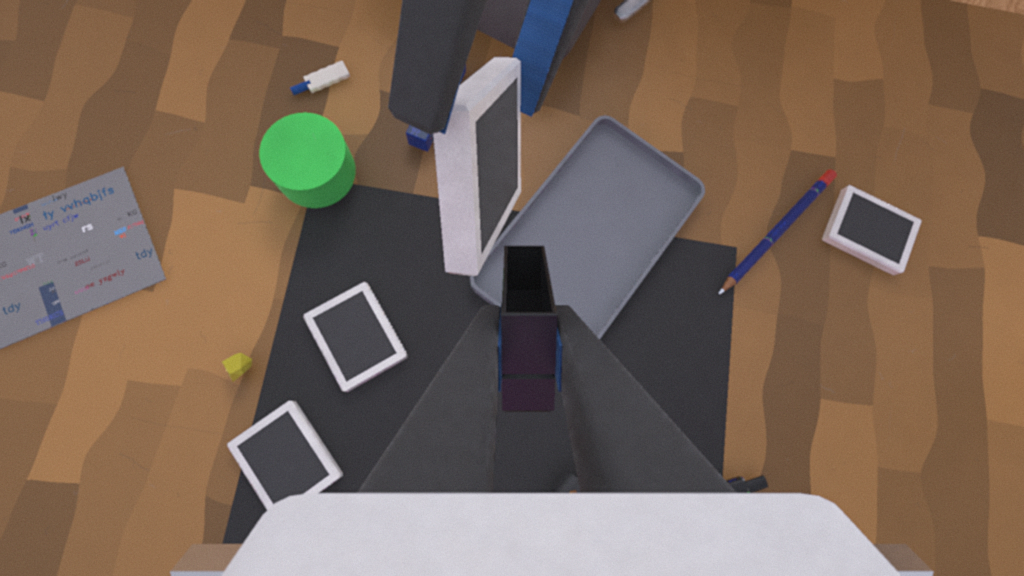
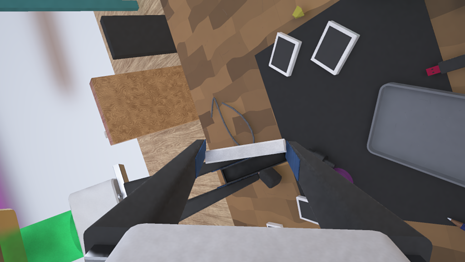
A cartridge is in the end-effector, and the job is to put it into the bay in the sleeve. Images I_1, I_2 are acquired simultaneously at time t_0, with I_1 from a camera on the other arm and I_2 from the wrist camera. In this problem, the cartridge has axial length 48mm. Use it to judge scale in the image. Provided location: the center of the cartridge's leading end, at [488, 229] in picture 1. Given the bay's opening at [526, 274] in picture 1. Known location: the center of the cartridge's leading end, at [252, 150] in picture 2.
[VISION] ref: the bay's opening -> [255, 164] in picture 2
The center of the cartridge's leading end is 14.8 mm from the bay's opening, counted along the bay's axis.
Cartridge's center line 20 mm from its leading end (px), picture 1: [485, 171]
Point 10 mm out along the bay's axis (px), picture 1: [526, 245]
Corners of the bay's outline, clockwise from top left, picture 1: [507, 246], [541, 246], [552, 312], [505, 312]
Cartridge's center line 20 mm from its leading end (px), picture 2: [249, 151]
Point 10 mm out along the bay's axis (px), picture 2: [256, 164]
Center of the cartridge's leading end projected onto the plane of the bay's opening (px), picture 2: [252, 151]
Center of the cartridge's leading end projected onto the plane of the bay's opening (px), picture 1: [488, 272]
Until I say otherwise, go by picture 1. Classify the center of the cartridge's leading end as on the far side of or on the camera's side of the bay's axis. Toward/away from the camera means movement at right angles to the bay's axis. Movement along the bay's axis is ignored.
Far side
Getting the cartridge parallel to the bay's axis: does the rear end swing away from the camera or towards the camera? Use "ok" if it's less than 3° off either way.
Away
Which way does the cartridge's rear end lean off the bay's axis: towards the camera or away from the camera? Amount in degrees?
11° towards
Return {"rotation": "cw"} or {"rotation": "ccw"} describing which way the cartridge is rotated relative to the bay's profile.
{"rotation": "cw"}
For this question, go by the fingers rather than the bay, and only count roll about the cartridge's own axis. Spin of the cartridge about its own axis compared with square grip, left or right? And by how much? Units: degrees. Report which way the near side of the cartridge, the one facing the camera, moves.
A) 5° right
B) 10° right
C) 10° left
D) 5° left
B
